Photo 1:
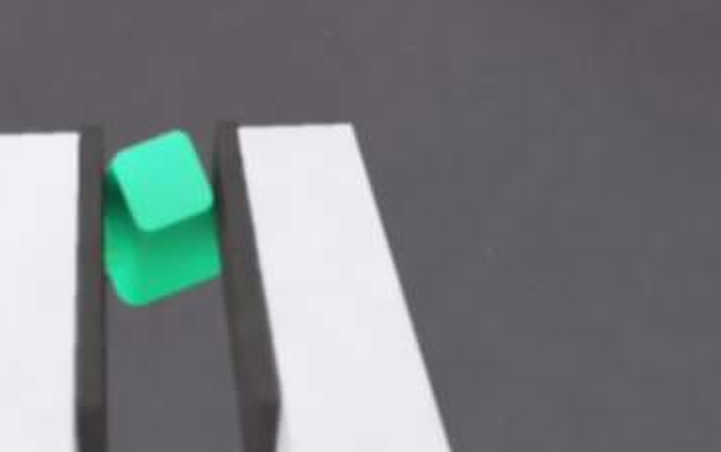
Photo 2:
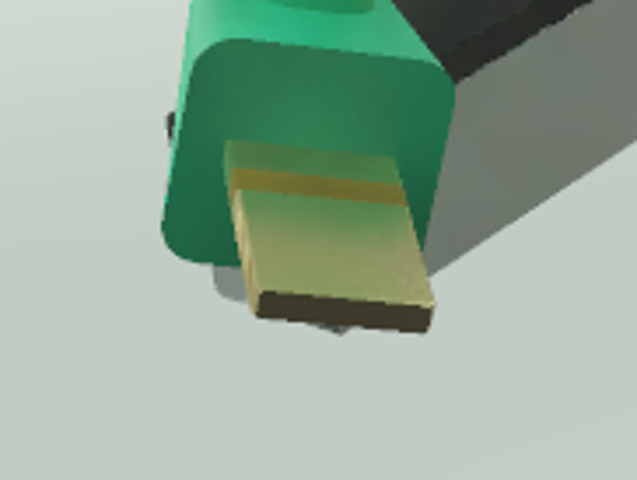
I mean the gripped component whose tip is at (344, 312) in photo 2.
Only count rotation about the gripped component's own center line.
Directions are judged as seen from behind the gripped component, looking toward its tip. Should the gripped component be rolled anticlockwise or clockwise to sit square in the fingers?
clockwise
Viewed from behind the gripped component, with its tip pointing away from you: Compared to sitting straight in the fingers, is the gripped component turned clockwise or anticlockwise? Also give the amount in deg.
anticlockwise, 20°
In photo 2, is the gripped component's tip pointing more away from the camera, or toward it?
toward
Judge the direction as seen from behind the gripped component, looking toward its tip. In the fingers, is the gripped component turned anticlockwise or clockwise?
anticlockwise
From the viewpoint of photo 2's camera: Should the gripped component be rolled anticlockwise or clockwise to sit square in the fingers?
anticlockwise
